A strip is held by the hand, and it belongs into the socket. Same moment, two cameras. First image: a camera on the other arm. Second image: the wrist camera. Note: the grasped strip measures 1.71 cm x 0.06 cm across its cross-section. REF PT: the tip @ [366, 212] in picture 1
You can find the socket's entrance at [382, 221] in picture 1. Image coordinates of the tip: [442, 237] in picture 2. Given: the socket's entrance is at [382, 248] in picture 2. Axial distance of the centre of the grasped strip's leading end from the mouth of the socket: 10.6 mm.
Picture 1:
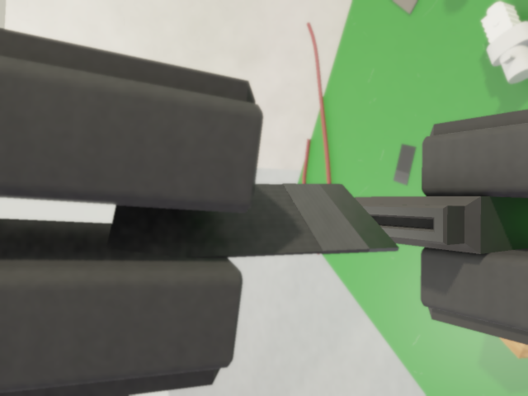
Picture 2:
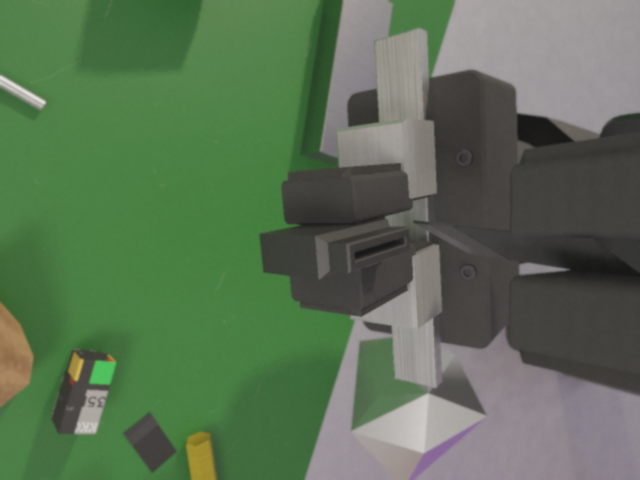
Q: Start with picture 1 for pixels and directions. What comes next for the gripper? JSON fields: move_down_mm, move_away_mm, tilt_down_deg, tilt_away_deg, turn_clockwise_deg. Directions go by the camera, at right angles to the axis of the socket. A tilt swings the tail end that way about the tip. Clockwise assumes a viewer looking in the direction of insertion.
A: {"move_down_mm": 1.3, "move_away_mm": 5.8, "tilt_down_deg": 0, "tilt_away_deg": -18, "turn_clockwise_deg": -29}
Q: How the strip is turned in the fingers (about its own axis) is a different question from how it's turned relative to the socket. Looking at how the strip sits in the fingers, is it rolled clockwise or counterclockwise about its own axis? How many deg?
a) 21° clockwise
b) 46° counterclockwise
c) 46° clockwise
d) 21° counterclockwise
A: a
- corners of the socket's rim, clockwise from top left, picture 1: [343, 214], [432, 219], [432, 229], [343, 222]
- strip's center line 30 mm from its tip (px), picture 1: [142, 215]
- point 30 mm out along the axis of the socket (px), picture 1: [223, 225]
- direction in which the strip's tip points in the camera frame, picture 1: [0.97, 0.00, 0.26]
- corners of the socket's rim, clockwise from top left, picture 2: [355, 252], [405, 237], [405, 244], [355, 260]
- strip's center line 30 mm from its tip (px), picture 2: [599, 259]
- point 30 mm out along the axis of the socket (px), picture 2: [538, 257]
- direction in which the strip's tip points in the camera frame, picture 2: [-0.50, -0.11, 0.86]
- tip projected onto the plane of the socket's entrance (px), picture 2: [397, 235]
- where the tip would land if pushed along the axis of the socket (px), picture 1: [412, 212]
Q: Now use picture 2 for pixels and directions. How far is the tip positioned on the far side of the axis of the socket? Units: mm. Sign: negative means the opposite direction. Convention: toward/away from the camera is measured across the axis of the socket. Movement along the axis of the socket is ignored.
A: 5.3
